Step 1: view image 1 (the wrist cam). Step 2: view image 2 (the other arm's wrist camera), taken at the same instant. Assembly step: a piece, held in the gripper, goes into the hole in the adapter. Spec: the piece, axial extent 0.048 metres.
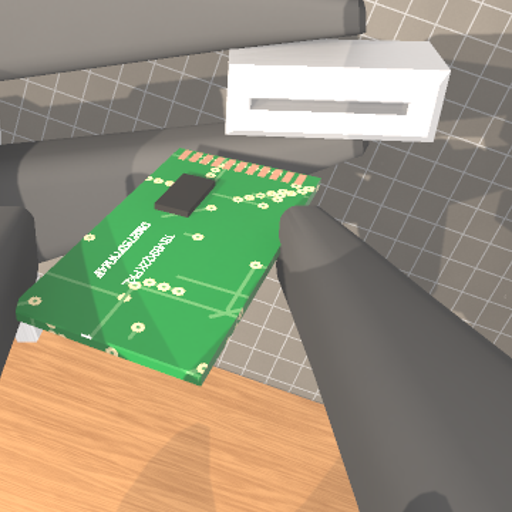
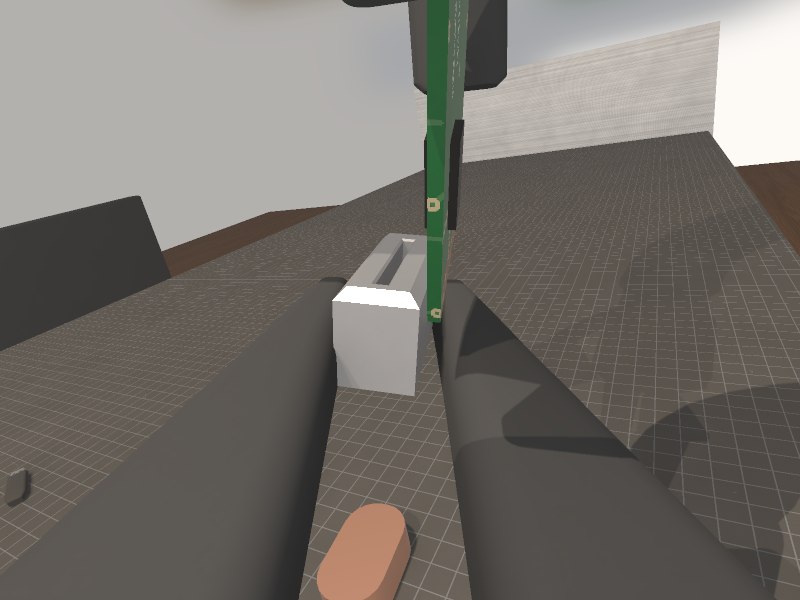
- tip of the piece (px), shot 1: (247, 166)
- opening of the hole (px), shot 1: (328, 107)
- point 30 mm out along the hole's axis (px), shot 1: (355, 203)
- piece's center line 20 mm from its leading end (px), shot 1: (199, 223)
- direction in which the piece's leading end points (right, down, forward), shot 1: [0.45, -0.49, 0.75]
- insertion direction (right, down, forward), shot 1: [0.10, -0.55, 0.83]
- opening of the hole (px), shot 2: (396, 258)
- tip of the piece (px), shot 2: (444, 260)
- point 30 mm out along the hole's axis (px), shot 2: (404, 62)
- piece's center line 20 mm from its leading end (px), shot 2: (449, 116)
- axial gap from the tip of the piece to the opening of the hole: 0.0045 m
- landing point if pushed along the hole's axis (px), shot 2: (442, 289)
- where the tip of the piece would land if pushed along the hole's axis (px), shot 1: (247, 153)
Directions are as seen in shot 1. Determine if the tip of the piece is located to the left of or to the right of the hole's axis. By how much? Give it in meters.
left, 0.0143 m
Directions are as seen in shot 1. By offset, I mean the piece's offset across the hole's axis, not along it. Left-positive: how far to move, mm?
-14.3 mm
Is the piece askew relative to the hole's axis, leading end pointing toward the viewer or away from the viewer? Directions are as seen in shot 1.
away
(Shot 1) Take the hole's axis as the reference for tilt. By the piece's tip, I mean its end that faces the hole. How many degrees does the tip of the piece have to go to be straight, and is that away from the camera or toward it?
6°, toward the camera
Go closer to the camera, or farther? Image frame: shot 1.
Closer.
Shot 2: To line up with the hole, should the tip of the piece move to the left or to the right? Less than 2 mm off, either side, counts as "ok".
left
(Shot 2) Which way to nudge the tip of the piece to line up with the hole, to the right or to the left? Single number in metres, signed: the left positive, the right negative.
0.0074
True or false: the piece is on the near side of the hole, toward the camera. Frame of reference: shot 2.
True
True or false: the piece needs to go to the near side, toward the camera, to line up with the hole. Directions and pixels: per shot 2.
False
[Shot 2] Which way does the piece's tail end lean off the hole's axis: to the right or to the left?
left
